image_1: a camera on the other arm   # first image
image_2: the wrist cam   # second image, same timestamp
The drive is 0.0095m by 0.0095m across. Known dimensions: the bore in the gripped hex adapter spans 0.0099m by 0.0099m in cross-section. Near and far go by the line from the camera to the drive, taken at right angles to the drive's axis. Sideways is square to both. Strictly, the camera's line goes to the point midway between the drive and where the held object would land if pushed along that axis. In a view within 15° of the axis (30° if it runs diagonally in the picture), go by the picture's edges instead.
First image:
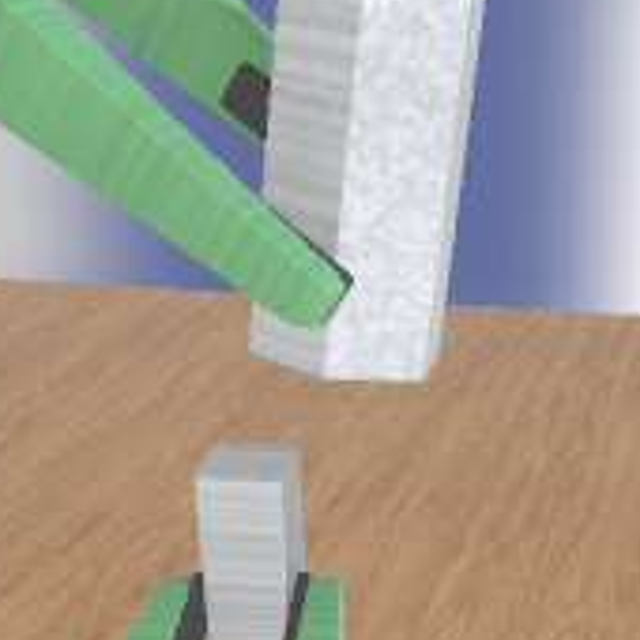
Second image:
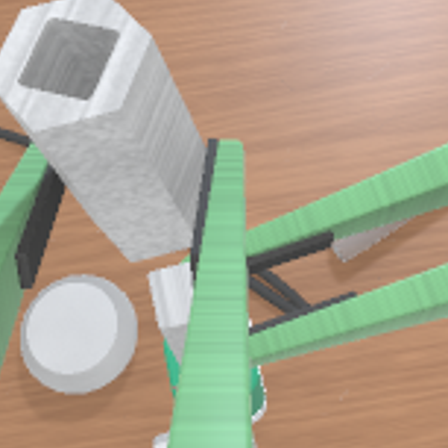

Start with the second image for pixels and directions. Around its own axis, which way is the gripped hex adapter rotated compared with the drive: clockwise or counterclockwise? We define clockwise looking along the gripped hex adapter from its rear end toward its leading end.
Clockwise

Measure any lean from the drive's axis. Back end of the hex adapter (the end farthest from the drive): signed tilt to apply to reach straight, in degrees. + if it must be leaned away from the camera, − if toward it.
-8°

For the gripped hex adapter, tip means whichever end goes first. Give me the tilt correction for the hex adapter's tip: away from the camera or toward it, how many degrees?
Away from the camera, 8°

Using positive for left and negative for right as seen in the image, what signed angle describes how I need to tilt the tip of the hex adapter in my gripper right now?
5°

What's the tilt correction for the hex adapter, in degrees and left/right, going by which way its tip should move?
5° left

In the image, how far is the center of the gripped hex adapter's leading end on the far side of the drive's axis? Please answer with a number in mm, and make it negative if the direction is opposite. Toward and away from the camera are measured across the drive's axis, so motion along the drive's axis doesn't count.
11.0

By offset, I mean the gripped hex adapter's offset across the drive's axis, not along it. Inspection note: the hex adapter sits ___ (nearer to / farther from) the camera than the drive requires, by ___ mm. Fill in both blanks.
Farther from, 11.0 mm
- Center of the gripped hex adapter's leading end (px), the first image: (345, 356)
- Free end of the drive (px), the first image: (247, 461)
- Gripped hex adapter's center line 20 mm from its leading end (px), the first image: (366, 160)
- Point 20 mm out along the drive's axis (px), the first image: (234, 281)
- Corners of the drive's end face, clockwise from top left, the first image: (215, 442), (300, 446), (280, 482), (191, 477)
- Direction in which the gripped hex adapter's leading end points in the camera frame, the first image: [-0.14, 0.93, 0.35]
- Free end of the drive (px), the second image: (183, 293)
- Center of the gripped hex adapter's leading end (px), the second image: (157, 201)
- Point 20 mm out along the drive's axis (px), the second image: (167, 255)
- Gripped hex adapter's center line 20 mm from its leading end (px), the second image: (118, 138)
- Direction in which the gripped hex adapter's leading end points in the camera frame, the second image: [0.13, 0.48, 0.87]
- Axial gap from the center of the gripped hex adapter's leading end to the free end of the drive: 12.3 mm
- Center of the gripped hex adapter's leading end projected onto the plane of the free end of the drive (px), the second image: (167, 227)
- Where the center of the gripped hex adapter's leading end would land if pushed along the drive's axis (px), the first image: (350, 465)

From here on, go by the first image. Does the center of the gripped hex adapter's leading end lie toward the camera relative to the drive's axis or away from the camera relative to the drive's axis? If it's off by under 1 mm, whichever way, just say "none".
Toward
